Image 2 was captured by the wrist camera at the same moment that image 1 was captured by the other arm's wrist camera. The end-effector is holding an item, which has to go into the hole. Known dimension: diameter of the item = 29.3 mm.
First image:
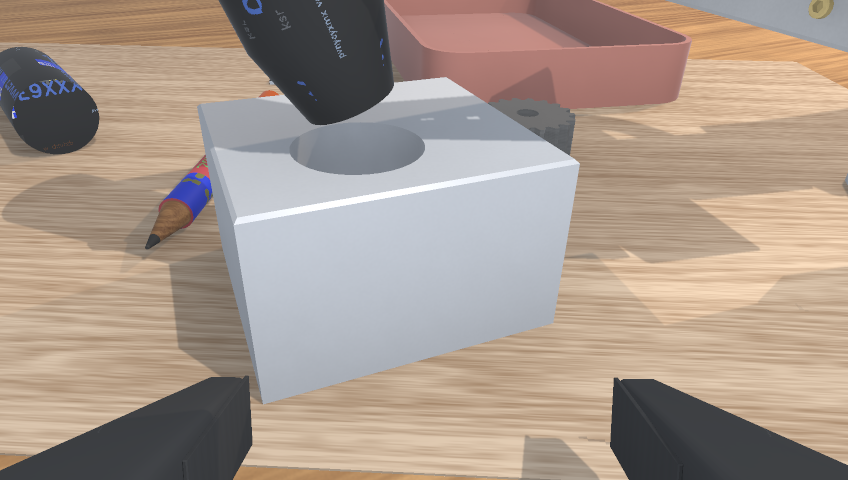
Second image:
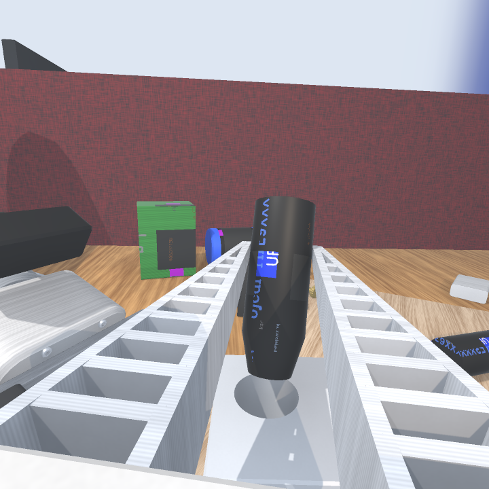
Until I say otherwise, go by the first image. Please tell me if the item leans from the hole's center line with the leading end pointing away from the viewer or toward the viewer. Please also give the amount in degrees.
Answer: away, 2°
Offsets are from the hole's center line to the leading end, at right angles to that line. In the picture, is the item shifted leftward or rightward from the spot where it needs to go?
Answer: It's shifted leftward.
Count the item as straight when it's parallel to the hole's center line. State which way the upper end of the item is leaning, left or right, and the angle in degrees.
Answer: Left, 22 degrees
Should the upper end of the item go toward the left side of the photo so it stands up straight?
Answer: No
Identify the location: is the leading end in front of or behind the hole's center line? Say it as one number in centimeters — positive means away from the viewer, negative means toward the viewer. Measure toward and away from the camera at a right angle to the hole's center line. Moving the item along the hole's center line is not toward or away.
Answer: +0.1
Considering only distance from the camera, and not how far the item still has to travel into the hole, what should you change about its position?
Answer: Move it closer to the camera
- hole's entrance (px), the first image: [357, 146]
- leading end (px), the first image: [350, 100]
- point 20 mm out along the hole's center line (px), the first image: [354, 54]
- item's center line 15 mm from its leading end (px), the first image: [320, 33]
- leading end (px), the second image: [269, 373]
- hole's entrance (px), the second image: [266, 393]
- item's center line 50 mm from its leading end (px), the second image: [279, 264]
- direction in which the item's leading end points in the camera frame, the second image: [-0.11, 0.99, -0.12]
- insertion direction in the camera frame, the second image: [-0.03, 0.97, 0.25]
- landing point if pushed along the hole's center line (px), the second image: [268, 392]
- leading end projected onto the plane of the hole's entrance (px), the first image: [352, 144]
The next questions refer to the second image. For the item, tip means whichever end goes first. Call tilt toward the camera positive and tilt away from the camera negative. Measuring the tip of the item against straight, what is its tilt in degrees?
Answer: +21°
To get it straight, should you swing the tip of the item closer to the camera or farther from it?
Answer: farther
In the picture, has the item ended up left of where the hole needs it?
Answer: No
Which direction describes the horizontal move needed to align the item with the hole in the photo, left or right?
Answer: Left
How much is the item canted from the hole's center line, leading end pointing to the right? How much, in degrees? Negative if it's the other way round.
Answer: -2
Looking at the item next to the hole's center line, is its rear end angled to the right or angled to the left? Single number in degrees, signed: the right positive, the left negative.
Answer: +2
